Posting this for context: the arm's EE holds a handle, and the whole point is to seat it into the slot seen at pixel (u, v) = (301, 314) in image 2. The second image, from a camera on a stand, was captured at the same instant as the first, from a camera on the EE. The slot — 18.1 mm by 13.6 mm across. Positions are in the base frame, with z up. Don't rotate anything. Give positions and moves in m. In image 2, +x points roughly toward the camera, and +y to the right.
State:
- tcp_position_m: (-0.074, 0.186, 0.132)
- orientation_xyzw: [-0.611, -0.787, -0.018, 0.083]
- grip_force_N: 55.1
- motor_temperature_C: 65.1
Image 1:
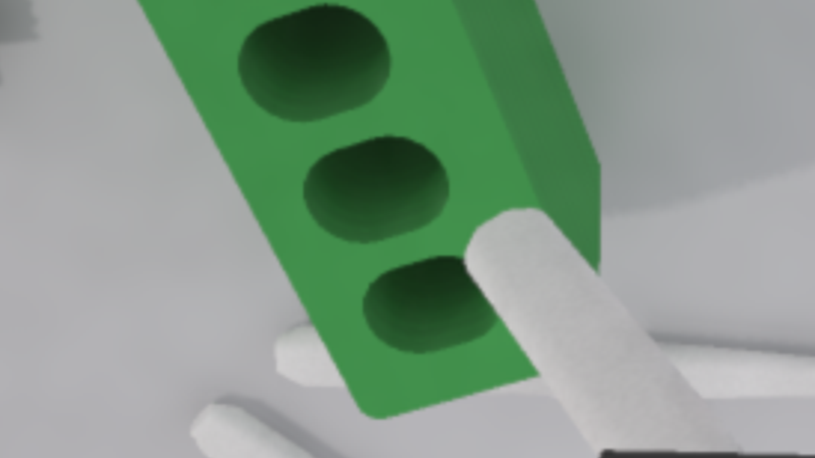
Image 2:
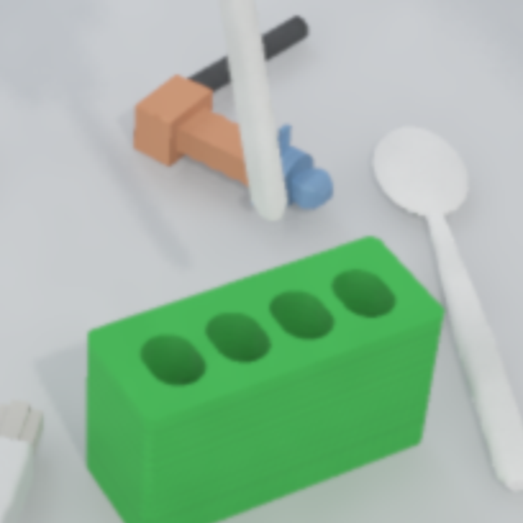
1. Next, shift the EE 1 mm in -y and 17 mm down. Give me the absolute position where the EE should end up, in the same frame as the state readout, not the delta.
(-0.074, 0.185, 0.115)

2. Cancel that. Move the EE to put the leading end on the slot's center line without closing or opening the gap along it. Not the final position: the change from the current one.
(0.015, 0.009, 0.000)
